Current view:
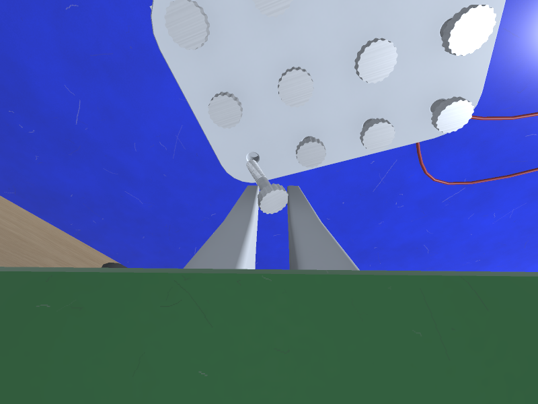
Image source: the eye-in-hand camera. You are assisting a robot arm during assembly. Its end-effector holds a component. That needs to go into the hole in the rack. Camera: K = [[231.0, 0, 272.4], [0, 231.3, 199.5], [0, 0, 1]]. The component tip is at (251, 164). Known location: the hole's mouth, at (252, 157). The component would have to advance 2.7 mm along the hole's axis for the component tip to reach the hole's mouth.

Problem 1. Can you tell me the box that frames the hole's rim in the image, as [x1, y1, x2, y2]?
[247, 152, 258, 162]
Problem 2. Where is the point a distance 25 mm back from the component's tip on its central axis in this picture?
(272, 198)
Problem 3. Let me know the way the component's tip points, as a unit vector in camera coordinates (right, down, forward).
[-0.38, -0.63, 0.68]
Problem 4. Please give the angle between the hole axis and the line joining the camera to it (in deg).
31°
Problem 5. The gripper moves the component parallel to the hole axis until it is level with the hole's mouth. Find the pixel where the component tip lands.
(251, 161)
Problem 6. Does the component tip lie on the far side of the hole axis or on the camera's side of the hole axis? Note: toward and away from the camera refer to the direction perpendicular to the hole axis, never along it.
far side
